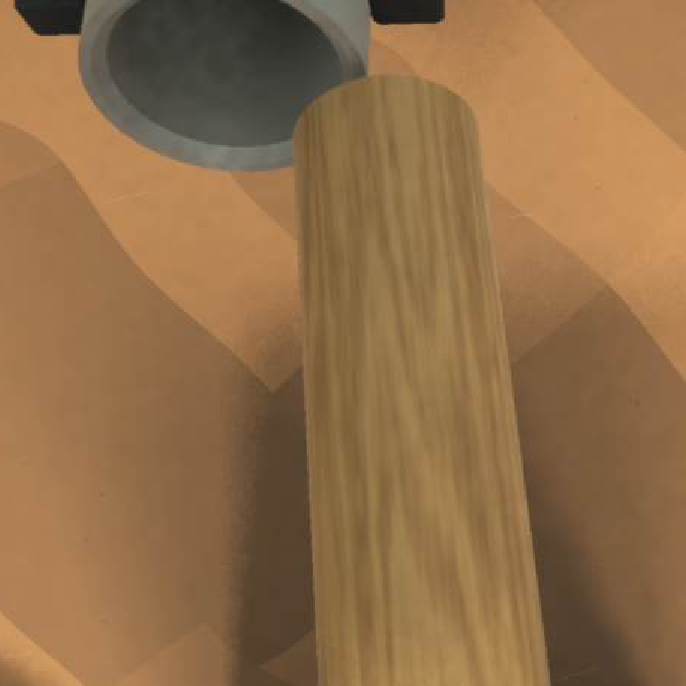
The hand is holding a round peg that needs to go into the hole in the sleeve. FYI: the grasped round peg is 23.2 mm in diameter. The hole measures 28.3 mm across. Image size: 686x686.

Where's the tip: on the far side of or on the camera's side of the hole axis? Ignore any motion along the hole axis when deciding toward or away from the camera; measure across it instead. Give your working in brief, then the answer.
Tip at (384, 127), hole at (224, 82)
Gap along the axis ≈ 1.1 mm
Pushed straight in, it lands at (384, 120)
Its miss has a component of 22.3 px away from the camera
Scale that way ≈ 5.42 px/mm
Offset = 22.3 / 5.42 = 4.1 mm
=> Far side
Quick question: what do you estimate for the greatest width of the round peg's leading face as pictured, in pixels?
153 px
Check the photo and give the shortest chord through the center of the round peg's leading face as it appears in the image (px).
100 px
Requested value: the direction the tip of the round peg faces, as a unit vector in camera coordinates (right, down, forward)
[-0.09, -0.89, 0.44]
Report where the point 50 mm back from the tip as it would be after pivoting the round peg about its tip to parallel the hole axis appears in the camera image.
(372, 494)
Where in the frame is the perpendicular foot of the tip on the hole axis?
(224, 89)
